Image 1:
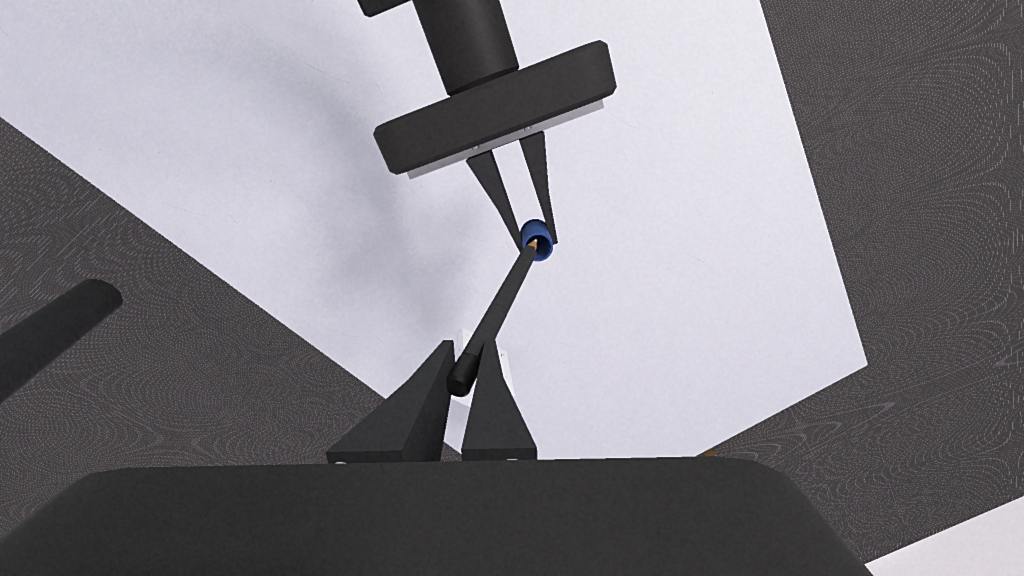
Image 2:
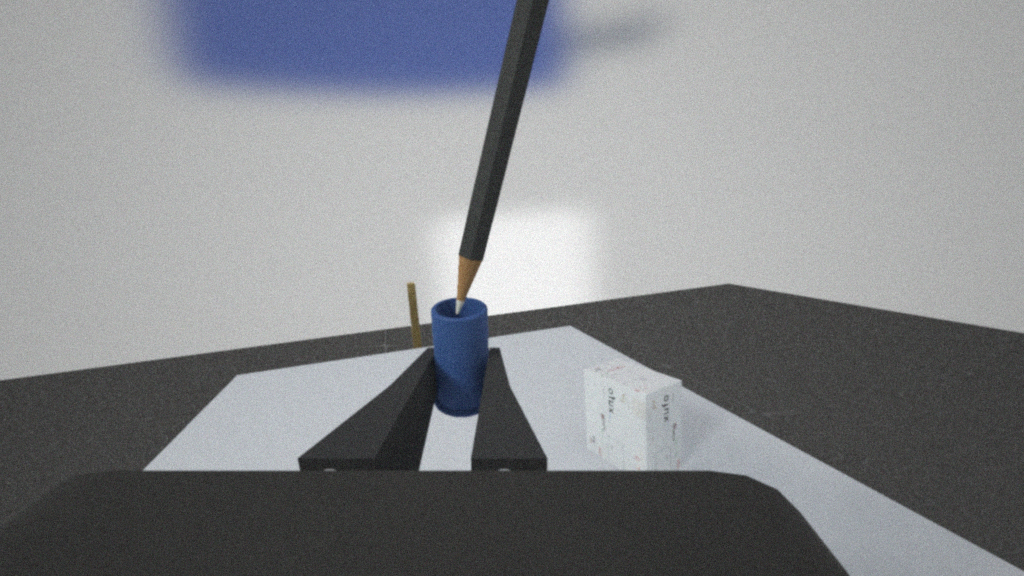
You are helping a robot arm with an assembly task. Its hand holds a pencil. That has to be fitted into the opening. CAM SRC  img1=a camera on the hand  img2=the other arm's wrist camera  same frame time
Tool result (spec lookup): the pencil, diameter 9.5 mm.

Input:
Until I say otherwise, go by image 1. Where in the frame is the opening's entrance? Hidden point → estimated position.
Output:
[538, 247]
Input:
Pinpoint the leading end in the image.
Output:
[535, 239]
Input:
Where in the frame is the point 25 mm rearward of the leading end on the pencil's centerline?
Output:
[528, 254]
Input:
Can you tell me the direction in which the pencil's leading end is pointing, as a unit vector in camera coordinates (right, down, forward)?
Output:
[0.23, -0.44, 0.87]
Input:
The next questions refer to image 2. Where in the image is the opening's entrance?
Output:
[459, 307]
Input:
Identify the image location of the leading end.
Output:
[457, 313]
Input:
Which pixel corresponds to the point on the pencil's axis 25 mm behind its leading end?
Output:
[474, 244]
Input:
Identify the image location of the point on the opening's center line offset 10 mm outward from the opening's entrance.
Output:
[458, 281]
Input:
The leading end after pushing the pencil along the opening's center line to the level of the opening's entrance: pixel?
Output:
[457, 314]
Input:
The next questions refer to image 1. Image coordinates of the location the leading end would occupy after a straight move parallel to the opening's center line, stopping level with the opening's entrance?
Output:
[535, 239]
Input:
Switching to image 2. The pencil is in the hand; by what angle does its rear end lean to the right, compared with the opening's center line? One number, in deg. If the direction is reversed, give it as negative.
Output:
15.1
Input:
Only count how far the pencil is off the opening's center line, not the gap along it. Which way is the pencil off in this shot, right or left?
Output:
It's off to the left.
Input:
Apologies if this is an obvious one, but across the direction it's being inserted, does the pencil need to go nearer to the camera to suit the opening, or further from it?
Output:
further
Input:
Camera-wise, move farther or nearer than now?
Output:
Farther
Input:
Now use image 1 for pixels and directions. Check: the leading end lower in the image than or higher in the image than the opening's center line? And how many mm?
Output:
5.0 mm higher
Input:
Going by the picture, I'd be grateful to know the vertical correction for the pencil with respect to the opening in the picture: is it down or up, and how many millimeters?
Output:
Down, 5.0 mm
